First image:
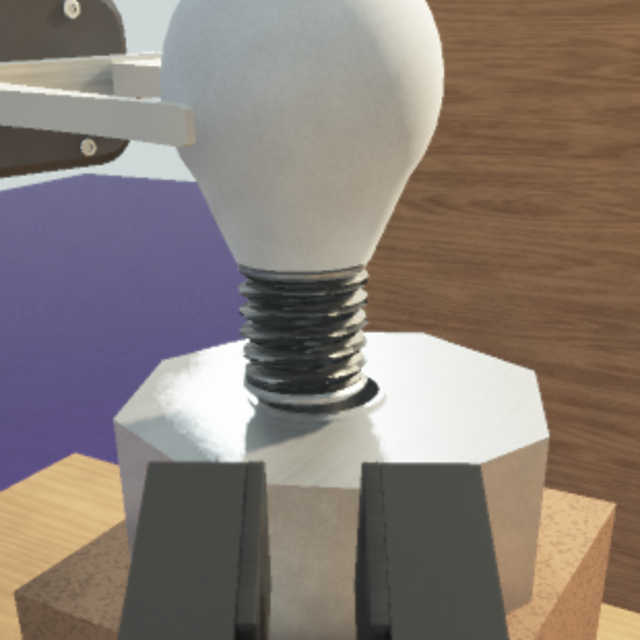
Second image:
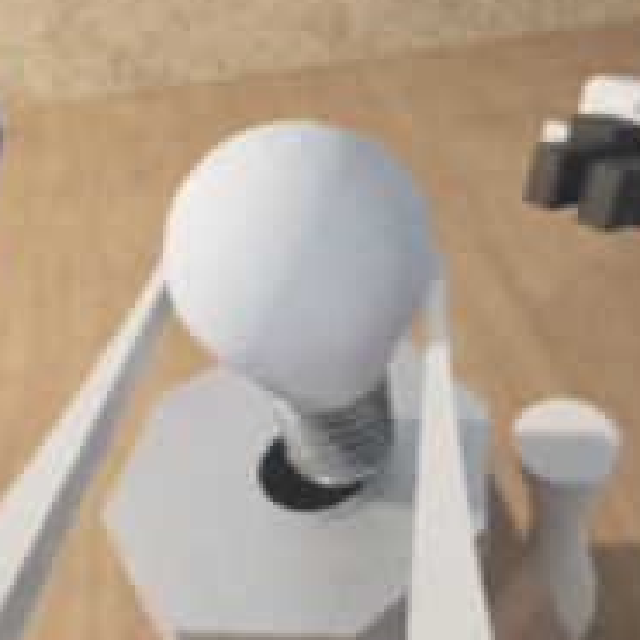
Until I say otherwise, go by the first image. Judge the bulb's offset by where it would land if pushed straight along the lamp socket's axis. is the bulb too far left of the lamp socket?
yes

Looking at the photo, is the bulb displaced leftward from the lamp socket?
Yes

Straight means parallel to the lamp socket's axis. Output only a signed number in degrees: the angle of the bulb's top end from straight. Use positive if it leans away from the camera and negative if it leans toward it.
2

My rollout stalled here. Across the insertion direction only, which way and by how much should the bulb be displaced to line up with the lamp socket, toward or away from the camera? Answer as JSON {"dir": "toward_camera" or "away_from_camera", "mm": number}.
{"dir": "away_from_camera", "mm": 6.8}

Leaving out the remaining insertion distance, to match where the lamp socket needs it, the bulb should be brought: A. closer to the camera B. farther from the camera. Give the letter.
B

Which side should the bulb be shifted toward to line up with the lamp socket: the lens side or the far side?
the far side
